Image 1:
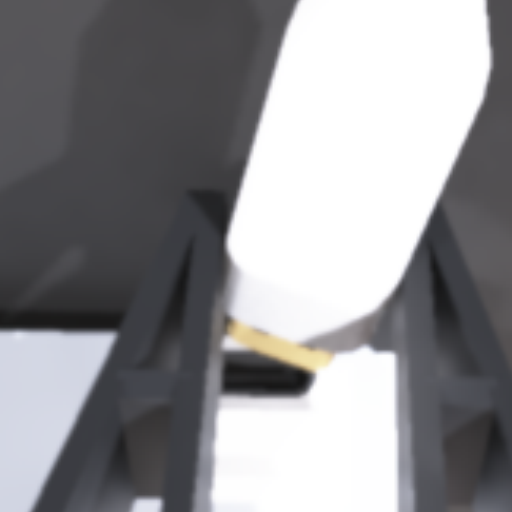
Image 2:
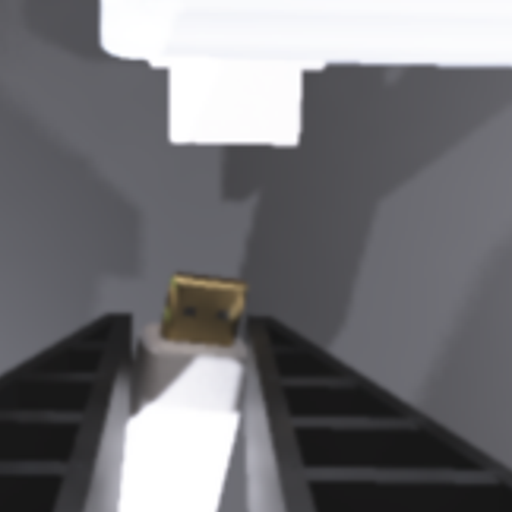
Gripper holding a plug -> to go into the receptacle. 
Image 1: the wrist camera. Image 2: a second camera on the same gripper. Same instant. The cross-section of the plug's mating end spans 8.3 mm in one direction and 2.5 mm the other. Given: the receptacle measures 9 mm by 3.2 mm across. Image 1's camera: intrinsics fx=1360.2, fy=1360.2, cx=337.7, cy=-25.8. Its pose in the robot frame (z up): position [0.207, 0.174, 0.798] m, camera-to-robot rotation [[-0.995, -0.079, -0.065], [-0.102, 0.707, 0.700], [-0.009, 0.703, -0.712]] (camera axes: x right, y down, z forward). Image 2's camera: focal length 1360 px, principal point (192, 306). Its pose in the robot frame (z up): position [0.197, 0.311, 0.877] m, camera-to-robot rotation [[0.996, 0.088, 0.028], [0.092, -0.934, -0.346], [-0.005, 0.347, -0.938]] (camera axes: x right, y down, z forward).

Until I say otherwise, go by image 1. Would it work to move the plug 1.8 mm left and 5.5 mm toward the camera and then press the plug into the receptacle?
No. That move goes the wrong way. Swing the plug's back end 10.8° left, pivoting on its leading end. Twist it 14.1° counterclockwise, as seen from its back end. Move the plug 1.8 mm left and 5.5 mm away from the camera. Then slide it straight in.
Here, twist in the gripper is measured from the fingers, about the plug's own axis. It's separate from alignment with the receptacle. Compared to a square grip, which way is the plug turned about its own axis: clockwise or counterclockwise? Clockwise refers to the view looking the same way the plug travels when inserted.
clockwise
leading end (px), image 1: (280, 345)
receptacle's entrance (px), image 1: (258, 373)
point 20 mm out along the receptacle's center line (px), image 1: (255, 238)
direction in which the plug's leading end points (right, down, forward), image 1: [-0.22, 0.70, 0.69]
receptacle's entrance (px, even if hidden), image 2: (233, 134)
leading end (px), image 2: (210, 279)
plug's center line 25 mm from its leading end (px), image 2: (162, 489)
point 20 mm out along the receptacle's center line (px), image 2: (228, 315)
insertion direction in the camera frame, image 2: [0.02, -0.94, -0.35]
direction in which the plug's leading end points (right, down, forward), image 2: [0.21, -0.92, -0.34]
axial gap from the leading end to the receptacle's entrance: 14.1 mm
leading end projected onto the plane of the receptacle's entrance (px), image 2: (214, 146)
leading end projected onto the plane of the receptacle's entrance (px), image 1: (280, 433)
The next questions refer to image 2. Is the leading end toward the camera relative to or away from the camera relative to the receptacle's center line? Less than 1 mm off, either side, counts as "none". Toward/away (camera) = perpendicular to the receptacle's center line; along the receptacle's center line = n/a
toward
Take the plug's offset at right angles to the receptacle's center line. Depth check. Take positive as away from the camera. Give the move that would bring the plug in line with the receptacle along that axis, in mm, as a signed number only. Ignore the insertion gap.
+5.4
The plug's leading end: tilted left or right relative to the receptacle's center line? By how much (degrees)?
right, 10.8°
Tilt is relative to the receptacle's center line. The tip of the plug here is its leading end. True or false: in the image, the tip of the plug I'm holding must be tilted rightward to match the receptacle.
False
